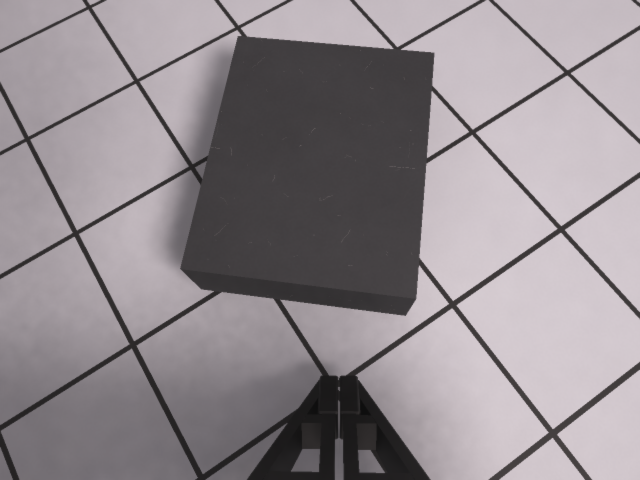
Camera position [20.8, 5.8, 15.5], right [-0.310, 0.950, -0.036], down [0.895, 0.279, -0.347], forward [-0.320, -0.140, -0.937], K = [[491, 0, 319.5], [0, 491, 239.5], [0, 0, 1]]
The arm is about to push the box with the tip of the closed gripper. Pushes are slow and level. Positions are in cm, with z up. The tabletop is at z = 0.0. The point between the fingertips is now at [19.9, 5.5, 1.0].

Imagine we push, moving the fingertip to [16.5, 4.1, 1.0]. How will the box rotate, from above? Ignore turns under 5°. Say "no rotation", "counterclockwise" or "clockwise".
no rotation

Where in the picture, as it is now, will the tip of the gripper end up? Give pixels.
[329, 264]

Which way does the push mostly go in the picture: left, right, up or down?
up

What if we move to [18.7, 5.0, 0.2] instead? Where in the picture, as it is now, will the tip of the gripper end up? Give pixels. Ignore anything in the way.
[335, 345]
